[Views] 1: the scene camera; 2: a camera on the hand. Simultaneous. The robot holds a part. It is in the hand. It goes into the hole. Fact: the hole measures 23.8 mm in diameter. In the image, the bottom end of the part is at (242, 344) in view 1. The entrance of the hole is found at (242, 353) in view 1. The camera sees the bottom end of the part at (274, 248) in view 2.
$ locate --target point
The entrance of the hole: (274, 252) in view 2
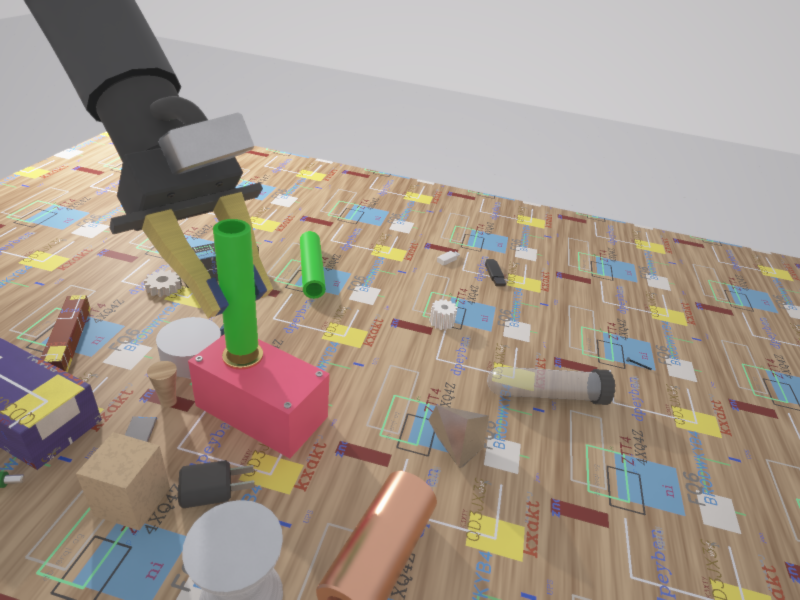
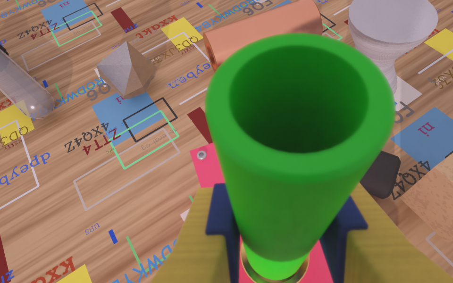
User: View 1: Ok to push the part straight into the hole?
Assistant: Yes. It's lined up and straight, so push it straight in.
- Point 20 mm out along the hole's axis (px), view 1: (240, 332)
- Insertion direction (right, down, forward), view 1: [-0.11, 0.80, 0.59]
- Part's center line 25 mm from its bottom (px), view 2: (276, 234)
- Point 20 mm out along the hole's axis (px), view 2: (275, 242)
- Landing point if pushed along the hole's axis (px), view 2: (273, 252)
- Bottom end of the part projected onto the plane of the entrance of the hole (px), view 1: (243, 353)
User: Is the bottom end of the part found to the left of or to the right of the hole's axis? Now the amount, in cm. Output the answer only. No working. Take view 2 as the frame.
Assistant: 0.02 cm left
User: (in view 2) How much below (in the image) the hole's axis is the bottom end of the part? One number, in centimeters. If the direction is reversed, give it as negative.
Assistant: 0.00
